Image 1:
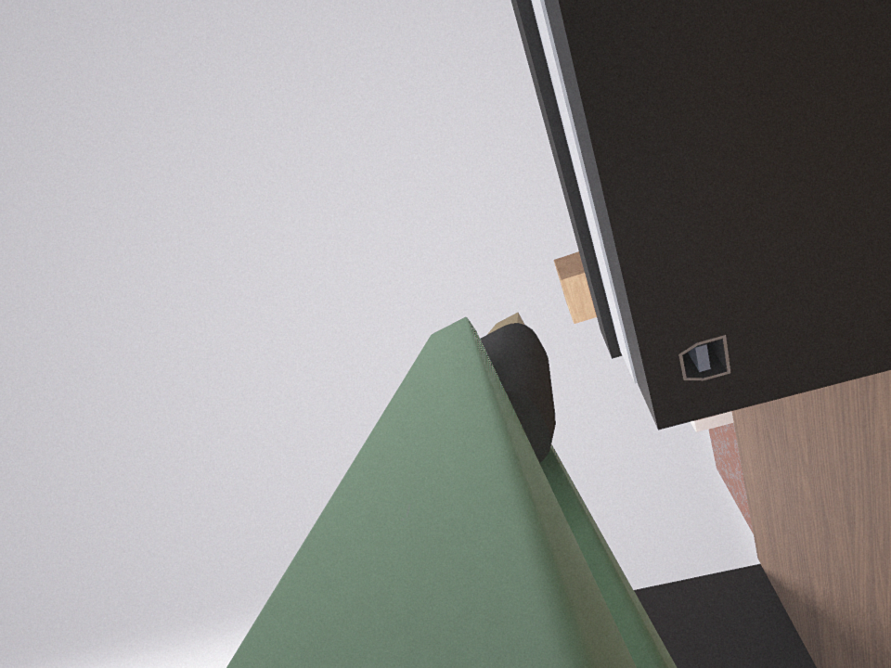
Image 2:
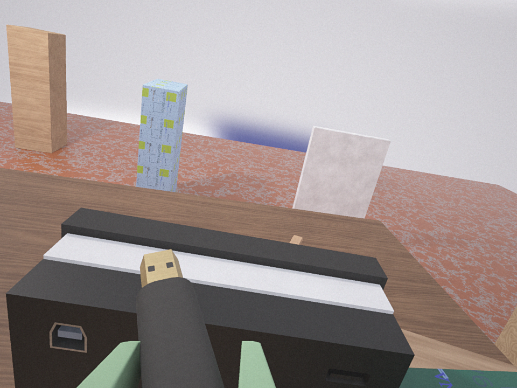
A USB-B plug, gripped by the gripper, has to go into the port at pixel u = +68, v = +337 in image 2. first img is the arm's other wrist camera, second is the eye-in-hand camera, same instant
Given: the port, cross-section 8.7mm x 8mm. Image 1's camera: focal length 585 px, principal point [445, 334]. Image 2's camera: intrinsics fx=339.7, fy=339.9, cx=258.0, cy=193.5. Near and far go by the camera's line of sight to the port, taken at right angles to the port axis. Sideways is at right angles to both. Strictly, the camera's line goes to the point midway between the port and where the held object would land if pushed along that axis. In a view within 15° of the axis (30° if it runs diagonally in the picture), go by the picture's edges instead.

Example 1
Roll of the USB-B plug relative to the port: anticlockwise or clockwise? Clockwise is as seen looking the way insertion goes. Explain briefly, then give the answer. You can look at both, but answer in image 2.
Across its tip, its midline runs from [140, 269] to [178, 261]
Matched to the port, that would run from [140, 266] to [178, 264]
So it's rolled about 11° anticlockwise
So: Anticlockwise

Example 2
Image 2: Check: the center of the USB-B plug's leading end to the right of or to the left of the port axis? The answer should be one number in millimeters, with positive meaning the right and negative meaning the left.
+9.5

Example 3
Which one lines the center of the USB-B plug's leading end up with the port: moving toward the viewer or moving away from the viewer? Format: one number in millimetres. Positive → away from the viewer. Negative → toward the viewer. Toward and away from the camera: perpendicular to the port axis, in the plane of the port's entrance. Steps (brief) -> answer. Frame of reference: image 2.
Image 2: tip at [159, 265], port at [68, 337]
Image 1: tip at [510, 340], port at [704, 360]
Let g be the gap along the axis, d the offset away from image 2's camera, and s the offset to the right in image 2
s ≈ 9.5 mm
In image 2 it looks -19.2 mm out along the axis: 0.77 g + 0.63 d - 0.03 s = -19.2
In image 1 it looks -25.6 mm across the axis (right is positive): 0.78 d + 0.63 s = -25.6
Solving: g = 8.6 mm, d = -40.5 mm
So: +40.5
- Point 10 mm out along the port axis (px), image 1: [724, 392]
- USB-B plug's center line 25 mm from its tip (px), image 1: [505, 385]
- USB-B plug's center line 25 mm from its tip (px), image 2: [177, 359]
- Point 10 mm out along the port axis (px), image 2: [47, 368]
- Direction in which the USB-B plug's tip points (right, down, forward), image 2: [-0.35, -0.40, 0.85]
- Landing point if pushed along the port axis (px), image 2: [169, 244]
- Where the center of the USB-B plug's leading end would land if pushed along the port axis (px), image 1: [506, 314]

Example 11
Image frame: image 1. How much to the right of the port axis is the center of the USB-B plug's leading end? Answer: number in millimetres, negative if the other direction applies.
-31.2

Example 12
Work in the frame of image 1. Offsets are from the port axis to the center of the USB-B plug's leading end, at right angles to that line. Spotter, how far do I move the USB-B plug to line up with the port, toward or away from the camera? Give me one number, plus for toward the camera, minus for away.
-27.8 mm

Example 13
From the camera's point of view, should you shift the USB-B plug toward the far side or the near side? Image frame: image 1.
The far side
